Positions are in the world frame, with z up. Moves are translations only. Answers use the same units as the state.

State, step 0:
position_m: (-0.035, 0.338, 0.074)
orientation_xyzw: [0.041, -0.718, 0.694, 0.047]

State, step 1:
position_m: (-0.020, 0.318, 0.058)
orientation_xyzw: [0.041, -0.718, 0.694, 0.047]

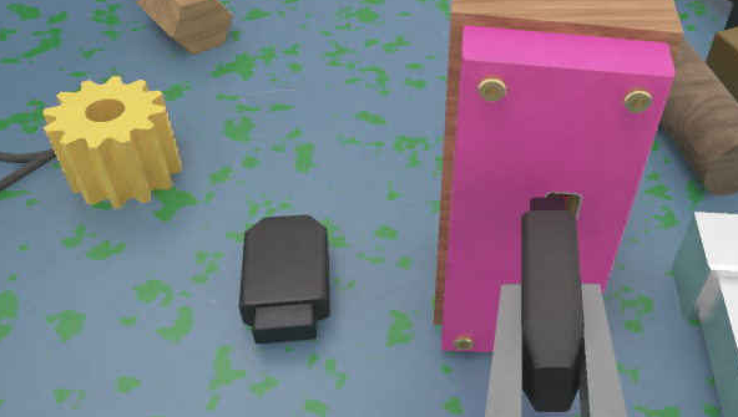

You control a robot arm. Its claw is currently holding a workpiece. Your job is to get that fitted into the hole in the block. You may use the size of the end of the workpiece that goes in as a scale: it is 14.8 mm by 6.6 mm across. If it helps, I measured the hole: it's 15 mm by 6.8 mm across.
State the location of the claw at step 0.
(-0.035, 0.338, 0.074)
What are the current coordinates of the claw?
(-0.020, 0.318, 0.058)
